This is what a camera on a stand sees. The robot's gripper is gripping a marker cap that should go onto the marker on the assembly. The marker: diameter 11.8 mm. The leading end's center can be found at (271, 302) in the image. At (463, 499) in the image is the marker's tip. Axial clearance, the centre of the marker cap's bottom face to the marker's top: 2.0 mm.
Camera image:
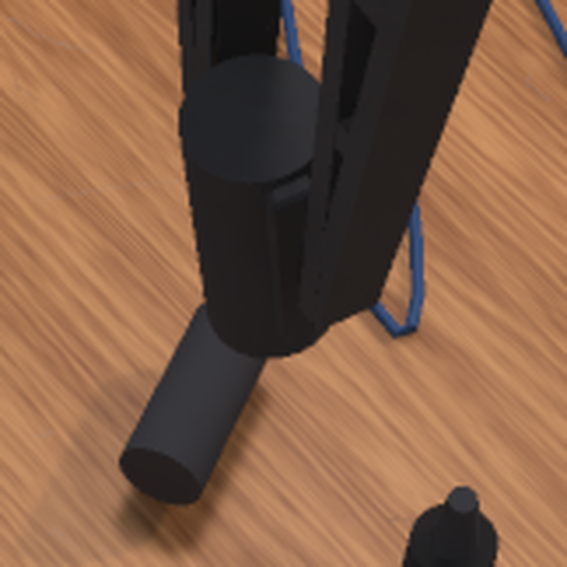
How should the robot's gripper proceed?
Swing the marker cap's top 3.9 degrees right and 6.4 degrees away from the camera, pivoting on its leading end. Move the marker cap 25.1 mm right and 23.1 mm toward the camera. Then guide it straight on.
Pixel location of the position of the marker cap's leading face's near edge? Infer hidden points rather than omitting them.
(263, 360)
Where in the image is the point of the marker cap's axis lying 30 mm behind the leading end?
(257, 147)
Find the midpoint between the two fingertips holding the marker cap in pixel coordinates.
(280, 231)
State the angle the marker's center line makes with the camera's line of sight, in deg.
33.2 degrees
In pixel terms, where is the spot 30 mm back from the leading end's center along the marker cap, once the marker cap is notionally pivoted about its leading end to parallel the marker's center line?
(280, 123)
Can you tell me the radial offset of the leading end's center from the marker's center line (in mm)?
34.1 mm
